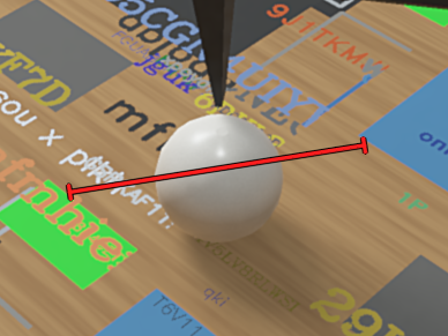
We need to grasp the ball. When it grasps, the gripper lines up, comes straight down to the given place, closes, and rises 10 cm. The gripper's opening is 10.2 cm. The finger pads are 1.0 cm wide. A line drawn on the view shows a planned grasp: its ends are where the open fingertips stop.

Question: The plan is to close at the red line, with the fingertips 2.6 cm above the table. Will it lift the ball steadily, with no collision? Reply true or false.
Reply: true
